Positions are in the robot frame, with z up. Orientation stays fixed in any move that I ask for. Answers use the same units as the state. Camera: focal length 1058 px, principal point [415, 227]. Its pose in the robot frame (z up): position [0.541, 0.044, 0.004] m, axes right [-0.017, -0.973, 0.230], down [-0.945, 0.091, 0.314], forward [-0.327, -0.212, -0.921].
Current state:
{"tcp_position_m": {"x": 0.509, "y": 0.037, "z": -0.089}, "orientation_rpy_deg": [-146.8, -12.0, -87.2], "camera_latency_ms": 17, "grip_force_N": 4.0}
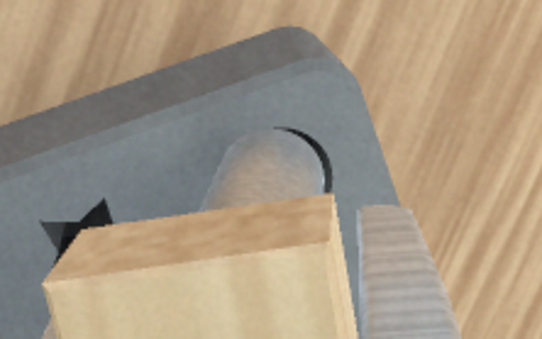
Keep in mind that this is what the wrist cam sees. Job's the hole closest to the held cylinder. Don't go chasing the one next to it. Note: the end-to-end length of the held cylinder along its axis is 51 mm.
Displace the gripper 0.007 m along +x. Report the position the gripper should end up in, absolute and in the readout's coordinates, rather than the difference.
{"x": 0.516, "y": 0.037, "z": -0.089}
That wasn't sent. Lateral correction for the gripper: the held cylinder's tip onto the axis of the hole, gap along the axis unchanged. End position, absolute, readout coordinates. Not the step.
{"x": 0.507, "y": 0.036, "z": -0.089}
